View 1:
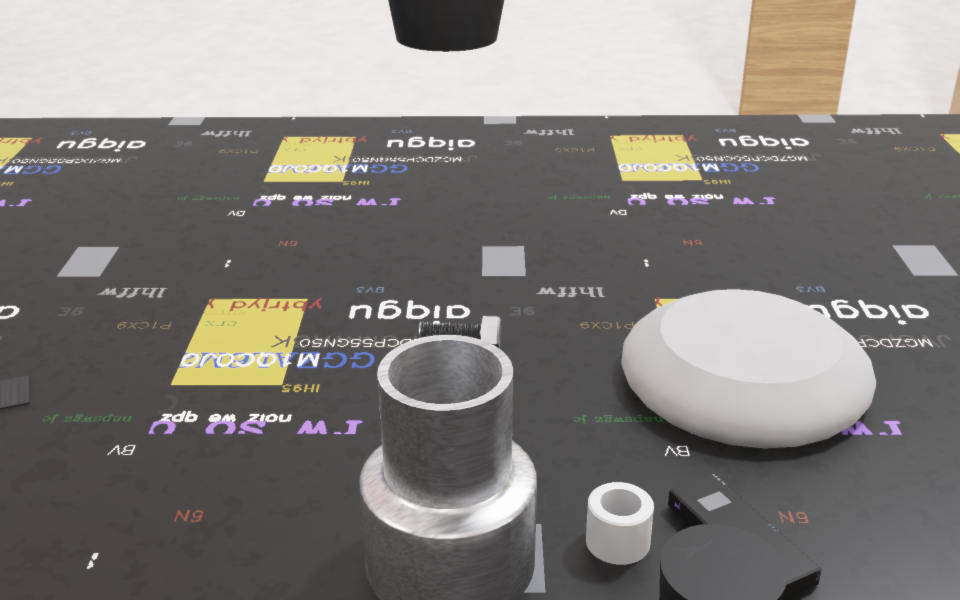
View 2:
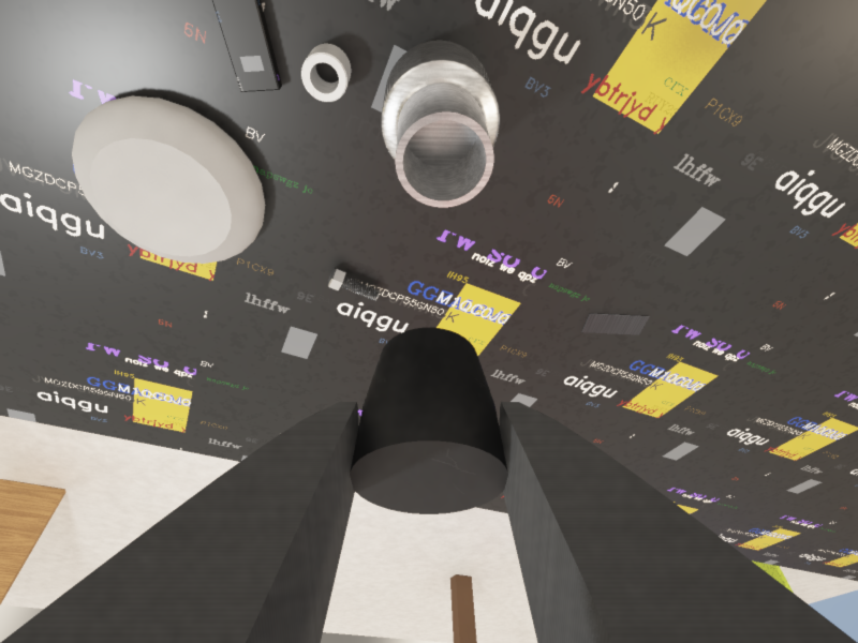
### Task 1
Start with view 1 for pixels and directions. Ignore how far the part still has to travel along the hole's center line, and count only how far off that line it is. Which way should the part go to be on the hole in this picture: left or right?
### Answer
left

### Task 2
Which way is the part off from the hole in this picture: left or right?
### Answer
right

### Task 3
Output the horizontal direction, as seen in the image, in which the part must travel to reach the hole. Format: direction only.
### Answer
left

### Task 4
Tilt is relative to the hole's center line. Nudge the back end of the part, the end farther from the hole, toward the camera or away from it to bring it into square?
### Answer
Toward the camera

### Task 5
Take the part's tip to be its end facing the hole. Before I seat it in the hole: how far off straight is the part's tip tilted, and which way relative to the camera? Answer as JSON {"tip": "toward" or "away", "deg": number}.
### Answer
{"tip": "toward", "deg": 2}

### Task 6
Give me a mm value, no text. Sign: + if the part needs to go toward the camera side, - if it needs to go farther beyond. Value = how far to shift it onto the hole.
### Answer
14.6

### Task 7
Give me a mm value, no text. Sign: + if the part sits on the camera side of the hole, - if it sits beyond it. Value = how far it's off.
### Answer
-14.6
